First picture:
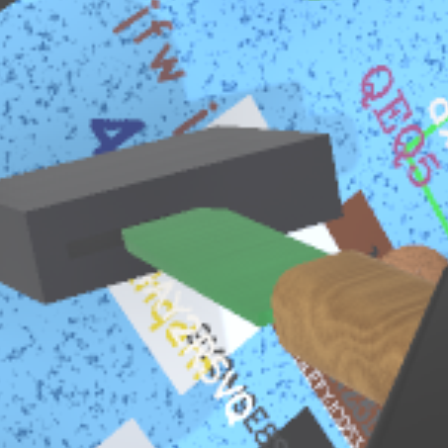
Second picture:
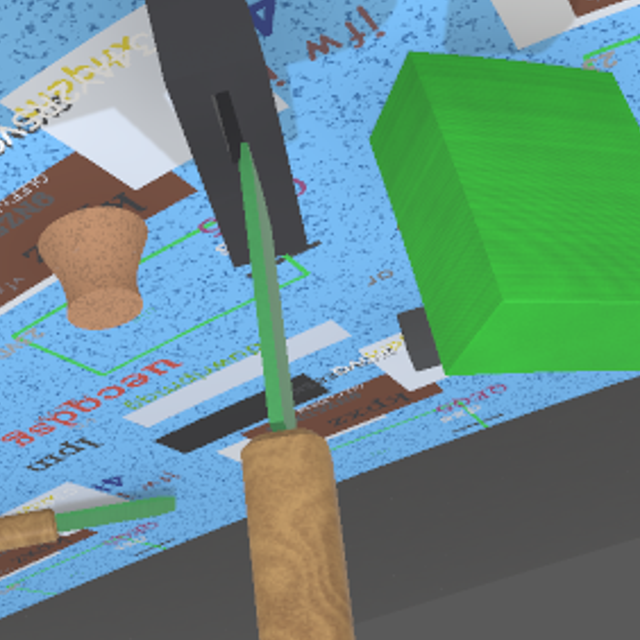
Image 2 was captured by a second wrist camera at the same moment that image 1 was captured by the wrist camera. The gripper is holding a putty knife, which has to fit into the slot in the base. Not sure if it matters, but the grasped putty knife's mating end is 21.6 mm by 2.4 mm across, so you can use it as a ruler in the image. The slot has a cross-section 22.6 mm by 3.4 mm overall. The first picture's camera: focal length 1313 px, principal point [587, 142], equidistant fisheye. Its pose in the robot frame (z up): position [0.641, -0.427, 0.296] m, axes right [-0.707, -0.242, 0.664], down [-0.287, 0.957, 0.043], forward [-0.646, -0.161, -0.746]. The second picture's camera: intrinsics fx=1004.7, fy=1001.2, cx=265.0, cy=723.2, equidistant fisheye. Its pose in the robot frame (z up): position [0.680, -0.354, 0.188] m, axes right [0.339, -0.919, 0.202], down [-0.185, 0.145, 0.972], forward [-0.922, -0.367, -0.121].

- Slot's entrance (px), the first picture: [120, 236]
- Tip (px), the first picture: [161, 221]
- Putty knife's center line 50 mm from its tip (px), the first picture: [283, 282]
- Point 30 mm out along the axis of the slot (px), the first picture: [182, 254]
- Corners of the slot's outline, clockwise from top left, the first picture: [66, 243], [169, 214], [173, 230], [69, 260]
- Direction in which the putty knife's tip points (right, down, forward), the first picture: [-0.66, -0.15, 0.74]
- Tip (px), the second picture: [252, 168]
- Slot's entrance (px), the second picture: [230, 128]
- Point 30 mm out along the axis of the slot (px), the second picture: [262, 247]
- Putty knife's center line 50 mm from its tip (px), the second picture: [279, 386]
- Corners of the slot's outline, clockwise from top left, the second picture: [210, 95], [228, 90], [249, 160], [232, 164]
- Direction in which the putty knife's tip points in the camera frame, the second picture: [-0.10, -0.99, 0.13]
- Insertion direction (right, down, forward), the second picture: [-0.20, -0.97, 0.12]
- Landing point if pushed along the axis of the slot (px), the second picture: [246, 147]
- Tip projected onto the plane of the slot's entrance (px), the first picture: [150, 218]

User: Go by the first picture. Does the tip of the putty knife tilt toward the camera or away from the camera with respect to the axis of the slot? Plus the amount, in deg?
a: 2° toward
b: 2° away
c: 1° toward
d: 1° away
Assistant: a

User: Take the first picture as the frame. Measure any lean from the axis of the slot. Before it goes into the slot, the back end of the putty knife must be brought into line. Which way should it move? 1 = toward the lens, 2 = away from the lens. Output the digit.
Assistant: 1

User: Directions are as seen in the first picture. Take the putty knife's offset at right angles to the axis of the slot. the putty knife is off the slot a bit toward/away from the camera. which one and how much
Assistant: away, 5 mm

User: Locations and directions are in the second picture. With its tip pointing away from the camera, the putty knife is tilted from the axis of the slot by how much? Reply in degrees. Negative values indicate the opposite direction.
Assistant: 1

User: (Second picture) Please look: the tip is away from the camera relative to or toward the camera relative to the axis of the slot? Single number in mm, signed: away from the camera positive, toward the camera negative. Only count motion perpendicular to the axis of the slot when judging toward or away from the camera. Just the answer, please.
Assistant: 7
